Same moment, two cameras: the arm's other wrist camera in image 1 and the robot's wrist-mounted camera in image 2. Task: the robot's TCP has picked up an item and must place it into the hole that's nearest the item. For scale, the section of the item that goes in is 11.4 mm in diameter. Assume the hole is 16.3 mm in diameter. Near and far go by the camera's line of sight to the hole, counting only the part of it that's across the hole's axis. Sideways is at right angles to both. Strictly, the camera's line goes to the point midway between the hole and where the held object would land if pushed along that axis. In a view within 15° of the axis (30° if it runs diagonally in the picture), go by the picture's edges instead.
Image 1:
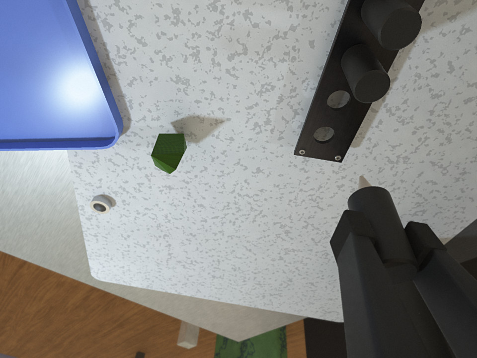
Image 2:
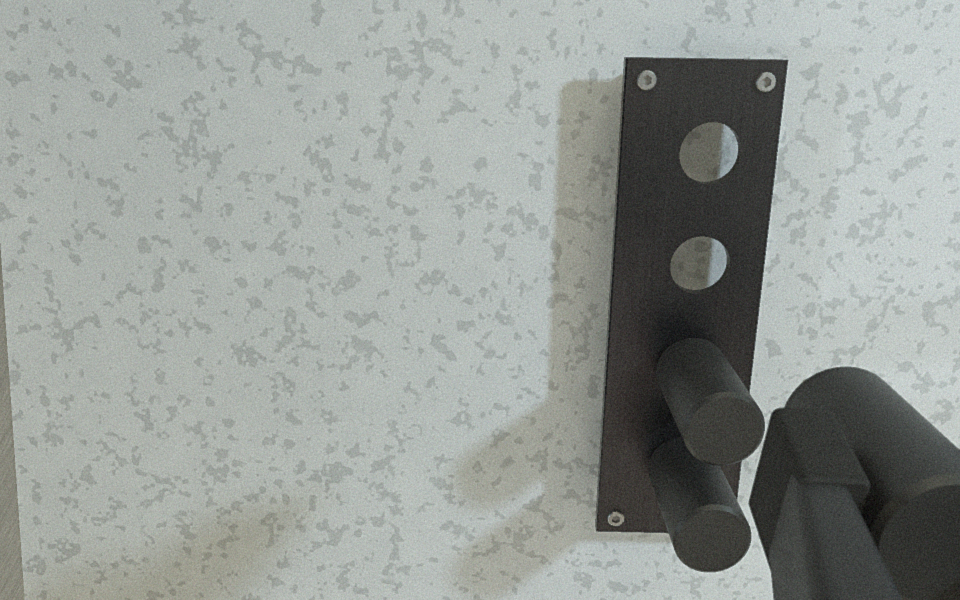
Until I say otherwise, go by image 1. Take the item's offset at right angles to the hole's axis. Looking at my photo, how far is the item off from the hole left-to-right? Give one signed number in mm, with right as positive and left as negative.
-1.5 mm
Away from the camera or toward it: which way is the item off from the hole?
toward
